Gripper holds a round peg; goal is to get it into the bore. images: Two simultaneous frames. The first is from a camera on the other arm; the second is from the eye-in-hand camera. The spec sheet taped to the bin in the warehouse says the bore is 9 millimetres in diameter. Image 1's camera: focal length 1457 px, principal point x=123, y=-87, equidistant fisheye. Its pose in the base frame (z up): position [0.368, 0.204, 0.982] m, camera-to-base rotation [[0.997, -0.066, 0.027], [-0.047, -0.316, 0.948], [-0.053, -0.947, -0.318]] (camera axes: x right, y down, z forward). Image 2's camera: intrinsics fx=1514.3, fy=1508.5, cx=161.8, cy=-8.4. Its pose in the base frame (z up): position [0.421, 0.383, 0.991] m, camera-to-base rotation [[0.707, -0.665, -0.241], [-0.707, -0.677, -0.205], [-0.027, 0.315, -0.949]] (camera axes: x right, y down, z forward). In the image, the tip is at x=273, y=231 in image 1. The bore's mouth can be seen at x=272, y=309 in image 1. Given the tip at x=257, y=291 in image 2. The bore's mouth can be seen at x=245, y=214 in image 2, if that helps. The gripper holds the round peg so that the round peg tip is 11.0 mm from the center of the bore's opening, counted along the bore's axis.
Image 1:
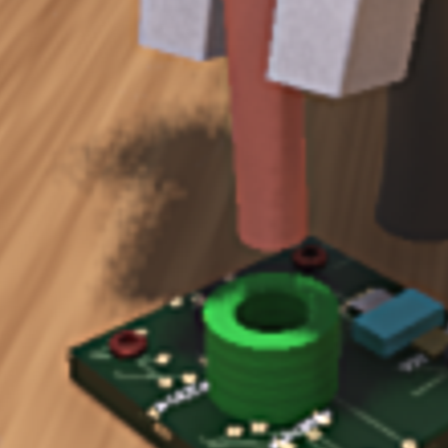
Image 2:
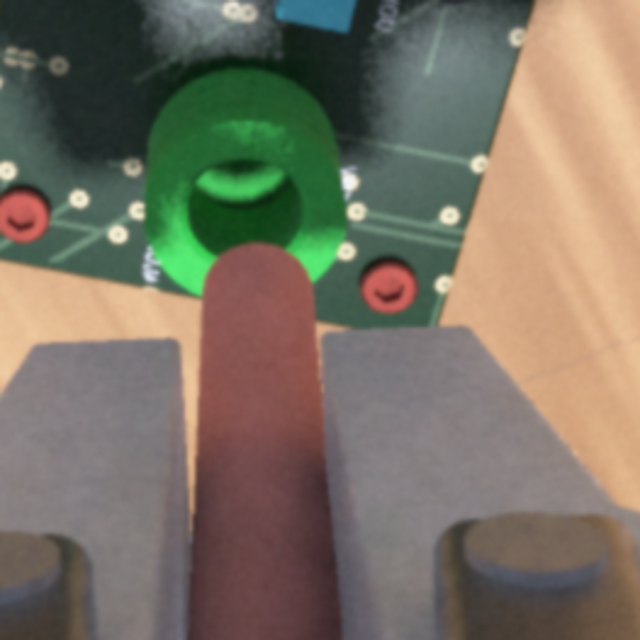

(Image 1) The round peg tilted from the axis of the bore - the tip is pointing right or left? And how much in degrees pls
2° right
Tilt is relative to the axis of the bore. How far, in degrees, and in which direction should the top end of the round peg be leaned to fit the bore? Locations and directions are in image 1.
2° to the right
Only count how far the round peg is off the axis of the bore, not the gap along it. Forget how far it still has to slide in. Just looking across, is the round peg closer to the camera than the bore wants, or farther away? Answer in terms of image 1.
closer
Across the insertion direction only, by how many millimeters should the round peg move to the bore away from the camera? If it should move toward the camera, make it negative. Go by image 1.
+1 mm
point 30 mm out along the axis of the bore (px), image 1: x=269, y=75
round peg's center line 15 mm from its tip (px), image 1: x=267, y=112
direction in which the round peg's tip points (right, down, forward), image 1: [0.09, 0.94, 0.33]
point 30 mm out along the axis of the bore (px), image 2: x=258, y=451
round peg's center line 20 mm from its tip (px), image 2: x=261, y=478
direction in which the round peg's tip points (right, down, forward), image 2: [0.05, -0.35, 0.94]
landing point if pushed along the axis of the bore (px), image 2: x=252, y=219
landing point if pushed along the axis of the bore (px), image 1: x=274, y=312
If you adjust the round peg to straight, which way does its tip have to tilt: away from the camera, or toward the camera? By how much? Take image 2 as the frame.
Away from the camera, 2 degrees
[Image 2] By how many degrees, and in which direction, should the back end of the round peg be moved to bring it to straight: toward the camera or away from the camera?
2°, toward the camera
